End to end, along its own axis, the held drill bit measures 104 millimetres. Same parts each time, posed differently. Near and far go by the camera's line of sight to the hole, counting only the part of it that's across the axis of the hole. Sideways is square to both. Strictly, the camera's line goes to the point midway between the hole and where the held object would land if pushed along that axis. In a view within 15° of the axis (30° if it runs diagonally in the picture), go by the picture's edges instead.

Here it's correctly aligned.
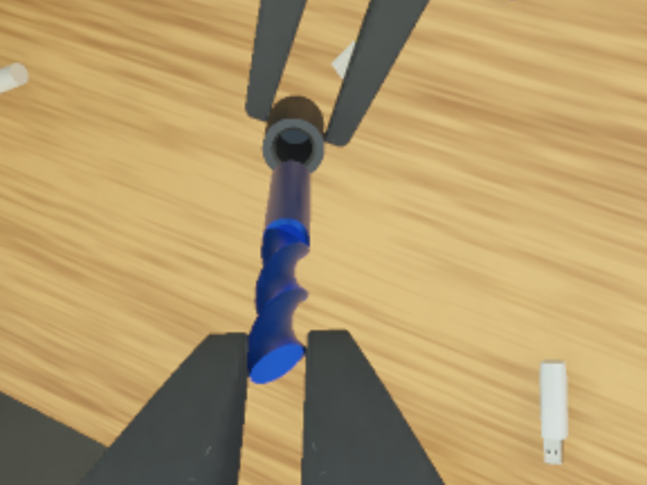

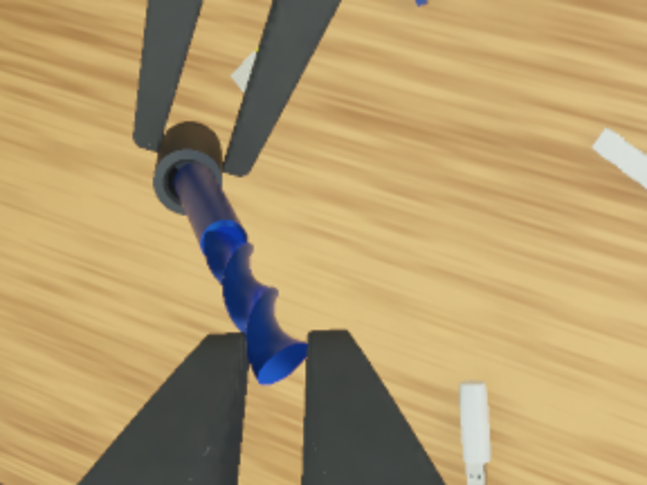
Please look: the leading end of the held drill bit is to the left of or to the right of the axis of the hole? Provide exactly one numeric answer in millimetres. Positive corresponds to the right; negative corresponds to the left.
1
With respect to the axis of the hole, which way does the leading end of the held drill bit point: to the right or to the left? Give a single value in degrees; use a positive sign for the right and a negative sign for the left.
-8
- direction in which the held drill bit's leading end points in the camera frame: [-0.29, -0.33, 0.90]

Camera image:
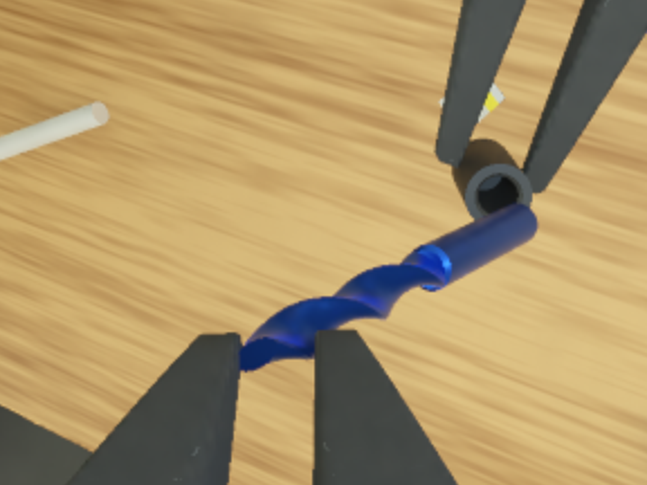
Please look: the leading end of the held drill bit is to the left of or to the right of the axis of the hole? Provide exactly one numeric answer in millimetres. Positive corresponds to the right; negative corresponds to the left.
1
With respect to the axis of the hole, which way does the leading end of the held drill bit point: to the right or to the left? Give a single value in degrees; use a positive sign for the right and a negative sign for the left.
26
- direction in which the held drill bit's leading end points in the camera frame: [0.48, -0.22, 0.85]

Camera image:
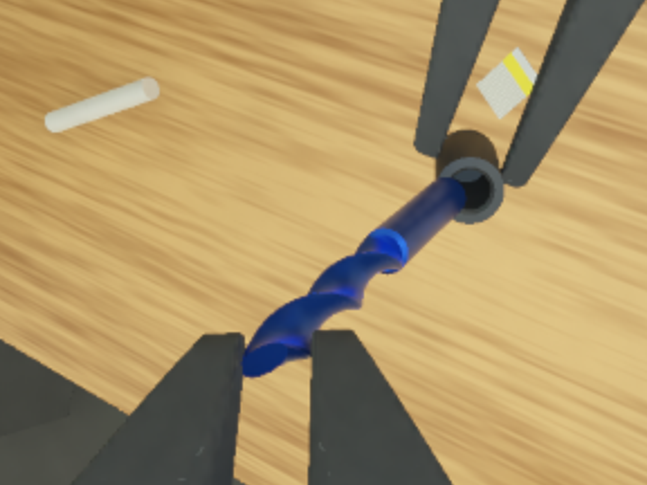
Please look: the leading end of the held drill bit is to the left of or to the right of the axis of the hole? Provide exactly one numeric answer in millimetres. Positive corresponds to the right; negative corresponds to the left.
-5
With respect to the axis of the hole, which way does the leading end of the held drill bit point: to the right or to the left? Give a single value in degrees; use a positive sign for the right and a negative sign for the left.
16
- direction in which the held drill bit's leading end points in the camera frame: [0.31, -0.29, 0.91]

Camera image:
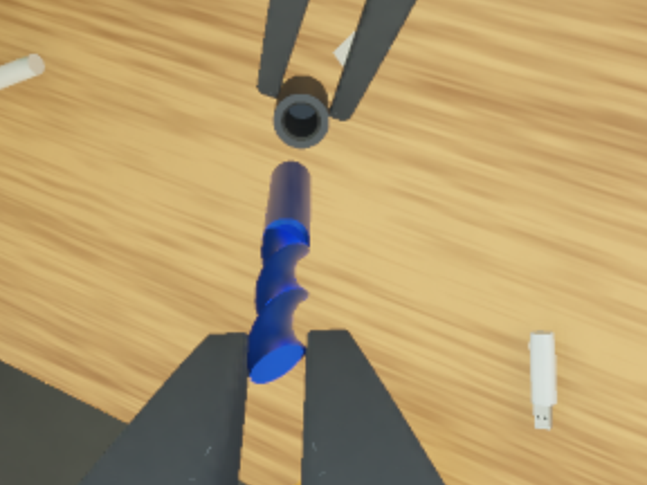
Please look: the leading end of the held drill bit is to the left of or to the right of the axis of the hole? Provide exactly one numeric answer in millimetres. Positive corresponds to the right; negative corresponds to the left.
-2
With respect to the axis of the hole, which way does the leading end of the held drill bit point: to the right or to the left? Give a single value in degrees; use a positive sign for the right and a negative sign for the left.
0
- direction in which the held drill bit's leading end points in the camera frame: [-0.07, -0.34, 0.94]

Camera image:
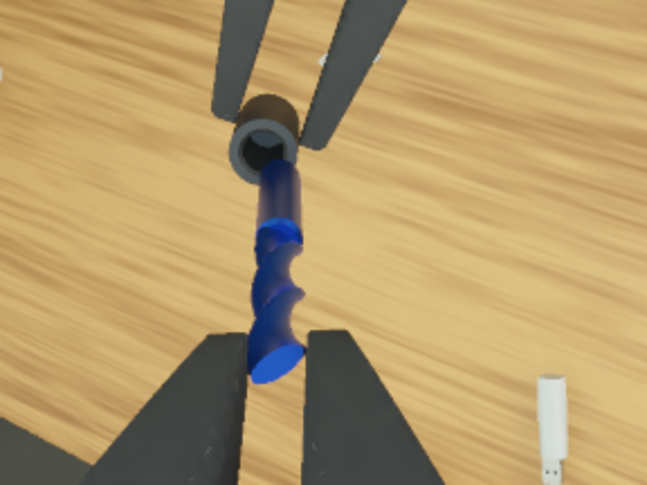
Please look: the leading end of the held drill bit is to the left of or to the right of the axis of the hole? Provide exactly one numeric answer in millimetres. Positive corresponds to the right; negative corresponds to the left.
5
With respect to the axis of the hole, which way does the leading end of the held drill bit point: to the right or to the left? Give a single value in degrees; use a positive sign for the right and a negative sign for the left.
-1
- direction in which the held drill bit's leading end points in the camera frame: [-0.09, -0.34, 0.94]
